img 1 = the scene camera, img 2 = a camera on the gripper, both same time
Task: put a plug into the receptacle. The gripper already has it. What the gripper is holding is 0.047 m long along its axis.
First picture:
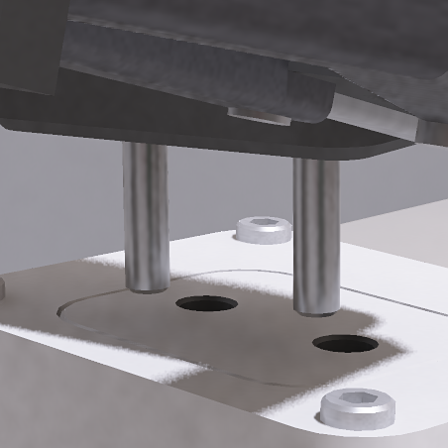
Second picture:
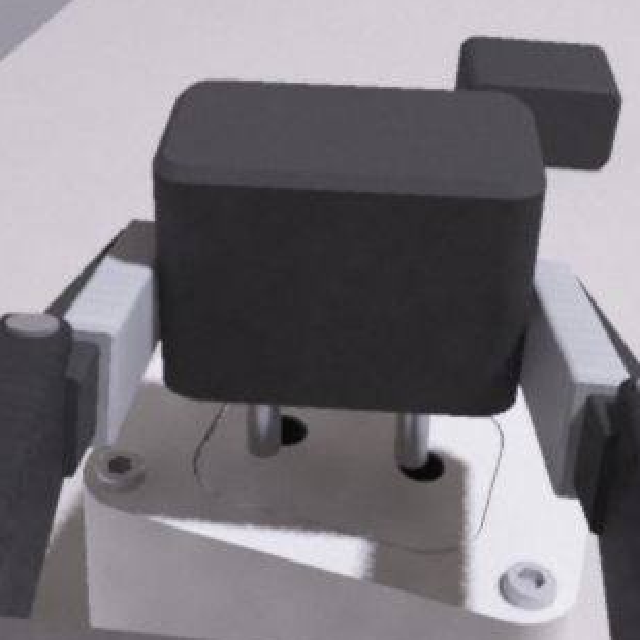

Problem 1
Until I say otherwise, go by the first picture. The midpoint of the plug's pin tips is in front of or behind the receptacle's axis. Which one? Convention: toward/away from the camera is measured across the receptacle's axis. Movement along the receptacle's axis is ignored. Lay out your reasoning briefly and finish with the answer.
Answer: The first picture: tip at (230, 301), receptacle at (274, 322)
The second picture: tip at (336, 454), receptacle at (352, 447)
Let g be the gap along the axis, d the offset away from the first picture's camera, and s the offset to the right in the first picture
s ≈ -4.2 mm
In the first picture it looks 1.9 mm out along the axis: 0.96 g + 0.26 d = 1.9
In the second picture it looks -1.9 mm across the axis (right is positive): -0.56 d + 0.83 s = -1.9
Solving: g = 2.7 mm, d = -2.8 mm
Answer: In front
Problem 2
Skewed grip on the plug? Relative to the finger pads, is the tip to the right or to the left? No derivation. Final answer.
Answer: Right
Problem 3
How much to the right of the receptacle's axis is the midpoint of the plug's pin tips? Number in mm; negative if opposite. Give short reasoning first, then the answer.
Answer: Tip at (230, 301), receptacle at (274, 322)
Gap along the axis ≈ 2.8 mm
Pushed straight in, it lands at (229, 330)
Its miss has a component of 44.0 px to the left
Scale that way ≈ 10.43 px/mm
Offset = 44.0 / 10.43 = 4.2 mm
Answer: -4.2
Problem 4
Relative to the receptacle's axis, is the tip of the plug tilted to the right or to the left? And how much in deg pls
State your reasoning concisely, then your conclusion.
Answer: Tip at (230, 301)
10 mm back along its center line: (229, 197)
If it were straight, that would be at (232, 198)
The difference has a component of 2.8 px to the left
At about 10.69 px/mm, that's 2.8 / 10.69 = 0.3 mm
Its upper end leans asin(0.3 / 10) = 2° that way, so its tip points to the right
Answer: 2 degrees right
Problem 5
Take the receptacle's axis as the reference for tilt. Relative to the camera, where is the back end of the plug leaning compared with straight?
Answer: Away from the camera
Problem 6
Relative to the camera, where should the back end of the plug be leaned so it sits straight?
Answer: Toward the camera
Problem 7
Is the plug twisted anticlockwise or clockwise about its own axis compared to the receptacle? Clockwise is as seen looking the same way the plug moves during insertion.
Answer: Anticlockwise
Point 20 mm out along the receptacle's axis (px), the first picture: (278, 117)
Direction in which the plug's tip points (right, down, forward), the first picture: [0.00, 0.97, 0.26]
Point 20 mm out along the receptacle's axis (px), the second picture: (364, 326)
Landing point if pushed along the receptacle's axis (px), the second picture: (335, 470)
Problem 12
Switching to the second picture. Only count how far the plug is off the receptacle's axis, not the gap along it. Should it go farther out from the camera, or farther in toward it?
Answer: Farther out from the camera, 4.8 mm.
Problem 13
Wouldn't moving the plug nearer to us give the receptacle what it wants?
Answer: No
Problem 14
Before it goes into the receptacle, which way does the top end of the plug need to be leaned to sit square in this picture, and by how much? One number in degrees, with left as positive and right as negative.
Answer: -2°
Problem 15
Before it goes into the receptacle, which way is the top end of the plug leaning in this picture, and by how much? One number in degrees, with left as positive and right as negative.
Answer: 2°
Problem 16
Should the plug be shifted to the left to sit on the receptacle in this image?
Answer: No
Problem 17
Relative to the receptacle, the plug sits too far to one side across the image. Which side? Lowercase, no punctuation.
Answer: left
